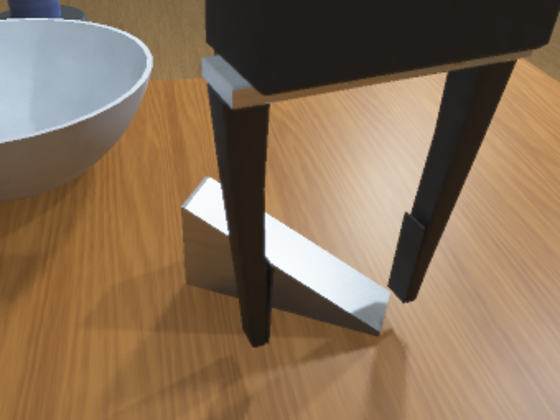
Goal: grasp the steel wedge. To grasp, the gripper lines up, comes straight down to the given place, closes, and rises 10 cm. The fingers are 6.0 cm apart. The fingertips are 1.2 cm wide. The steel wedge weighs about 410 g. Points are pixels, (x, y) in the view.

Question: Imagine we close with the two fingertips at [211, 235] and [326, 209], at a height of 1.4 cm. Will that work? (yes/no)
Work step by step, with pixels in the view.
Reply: Way in: a finger hits the steel wedge at [206, 181].
Answer: no
